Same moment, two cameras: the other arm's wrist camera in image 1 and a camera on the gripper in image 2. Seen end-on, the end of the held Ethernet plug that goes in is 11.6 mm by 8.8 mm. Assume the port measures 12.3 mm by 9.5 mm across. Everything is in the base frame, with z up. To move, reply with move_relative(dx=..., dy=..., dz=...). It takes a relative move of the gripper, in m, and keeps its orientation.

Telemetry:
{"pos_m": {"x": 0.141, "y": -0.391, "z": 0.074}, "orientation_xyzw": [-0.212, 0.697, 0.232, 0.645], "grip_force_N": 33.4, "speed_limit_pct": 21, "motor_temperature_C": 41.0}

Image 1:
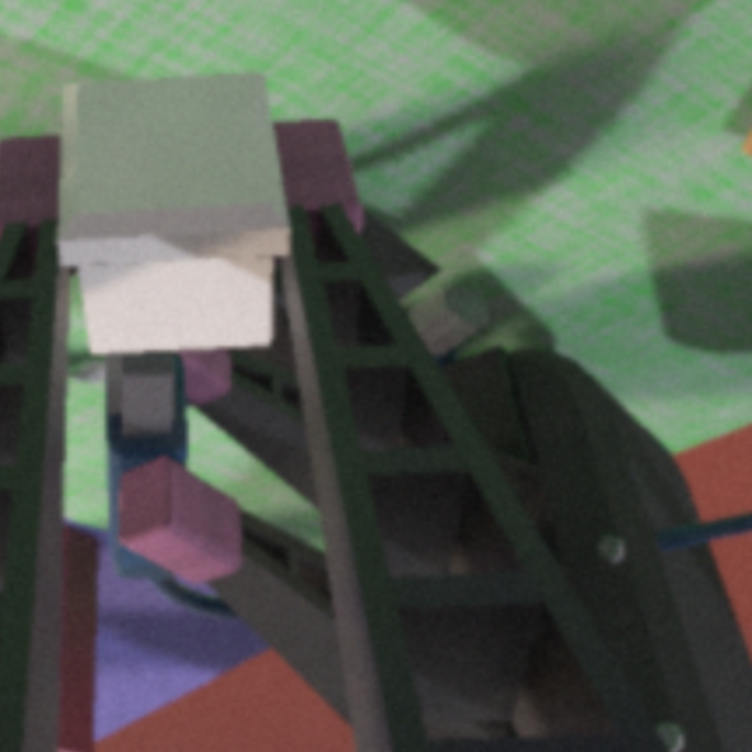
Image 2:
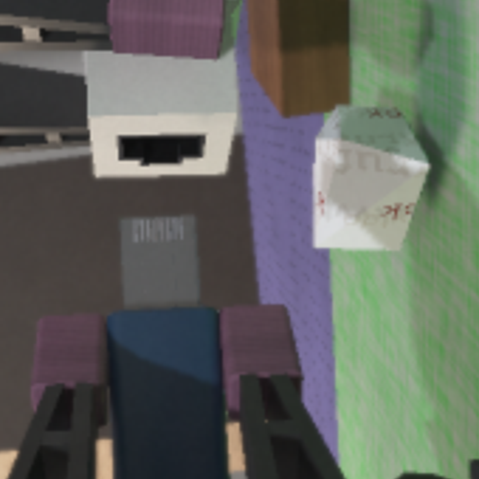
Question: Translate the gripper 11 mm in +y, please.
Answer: move_relative(dx=0.000, dy=0.011, dz=0.000)
